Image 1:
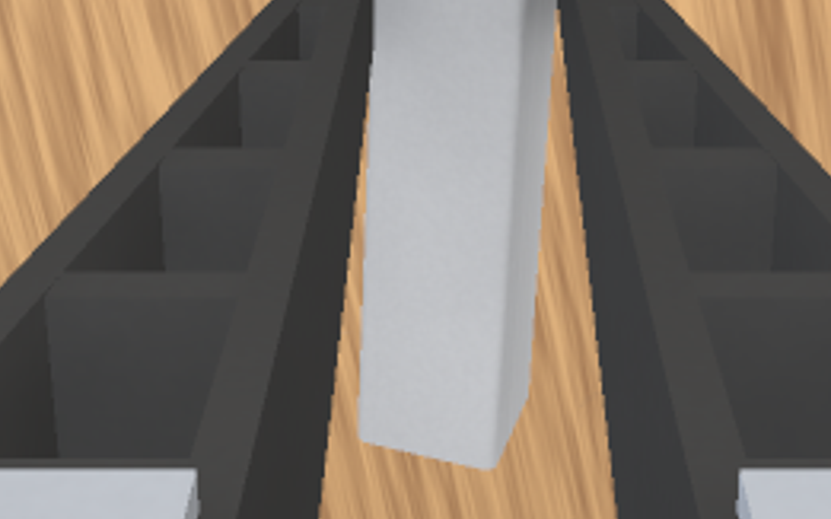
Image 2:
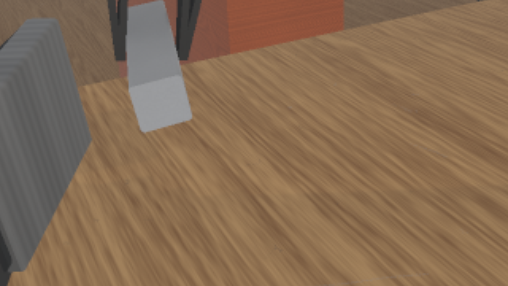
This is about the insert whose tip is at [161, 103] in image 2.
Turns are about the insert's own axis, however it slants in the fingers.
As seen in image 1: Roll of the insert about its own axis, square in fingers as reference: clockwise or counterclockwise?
clockwise
